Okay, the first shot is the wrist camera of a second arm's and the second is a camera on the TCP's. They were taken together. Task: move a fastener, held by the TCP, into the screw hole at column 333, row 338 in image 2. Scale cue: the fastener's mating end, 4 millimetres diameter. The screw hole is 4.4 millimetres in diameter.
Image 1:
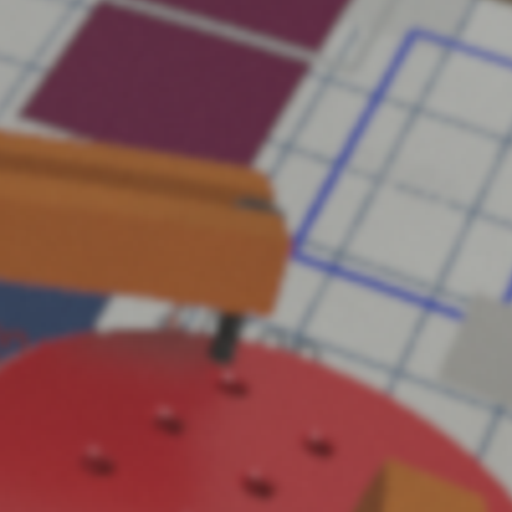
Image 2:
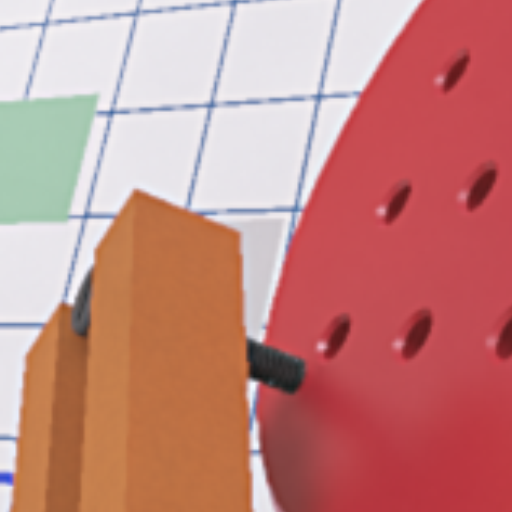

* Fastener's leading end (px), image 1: (220, 359)
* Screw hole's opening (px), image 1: (231, 385)
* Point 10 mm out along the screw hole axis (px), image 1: (254, 326)
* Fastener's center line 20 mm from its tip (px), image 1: (254, 230)
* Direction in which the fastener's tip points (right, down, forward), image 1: [-0.28, 0.79, 0.54]
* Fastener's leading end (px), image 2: (297, 377)
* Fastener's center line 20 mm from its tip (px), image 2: (117, 307)
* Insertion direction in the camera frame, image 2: [0.83, 0.45, 0.32]
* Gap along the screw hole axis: 0.4 mm
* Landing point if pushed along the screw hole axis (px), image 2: (300, 379)
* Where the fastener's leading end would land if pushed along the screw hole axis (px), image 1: (219, 361)
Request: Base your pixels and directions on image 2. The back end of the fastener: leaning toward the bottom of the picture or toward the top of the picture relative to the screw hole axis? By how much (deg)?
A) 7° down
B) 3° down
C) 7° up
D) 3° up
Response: A
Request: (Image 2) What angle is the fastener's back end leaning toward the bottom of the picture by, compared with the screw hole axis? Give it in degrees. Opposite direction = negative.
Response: +7
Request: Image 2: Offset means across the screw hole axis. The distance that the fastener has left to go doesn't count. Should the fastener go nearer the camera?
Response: Yes
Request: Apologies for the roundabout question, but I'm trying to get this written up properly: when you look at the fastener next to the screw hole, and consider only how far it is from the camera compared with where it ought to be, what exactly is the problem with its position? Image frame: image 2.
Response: It's too far from the camera
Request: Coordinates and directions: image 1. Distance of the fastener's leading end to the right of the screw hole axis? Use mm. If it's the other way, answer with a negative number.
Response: -2.7
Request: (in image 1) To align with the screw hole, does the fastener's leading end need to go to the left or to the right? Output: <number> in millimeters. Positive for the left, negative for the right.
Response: -2.7
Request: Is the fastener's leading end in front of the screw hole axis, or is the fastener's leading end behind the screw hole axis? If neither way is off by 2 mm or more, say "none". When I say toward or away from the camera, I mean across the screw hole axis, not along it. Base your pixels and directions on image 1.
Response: Behind
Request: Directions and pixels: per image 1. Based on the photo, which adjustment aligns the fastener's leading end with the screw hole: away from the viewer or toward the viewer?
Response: Toward
